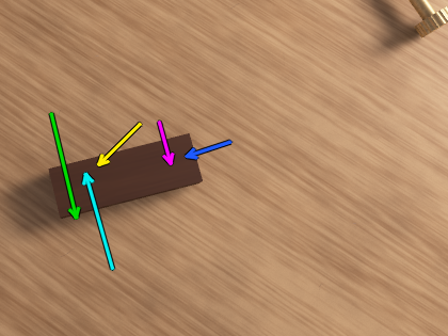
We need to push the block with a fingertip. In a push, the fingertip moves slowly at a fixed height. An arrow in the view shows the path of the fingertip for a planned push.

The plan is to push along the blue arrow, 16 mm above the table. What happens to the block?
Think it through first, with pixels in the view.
The push goes from [230, 142] to [186, 156].
In the view, it goes mostly left.
The center of mass is at [125, 176].
The push's line passes through the center of mass.
Pushing left, through the center of mass, slides it with almost no turn.
Answer: It slides along with almost no turn.
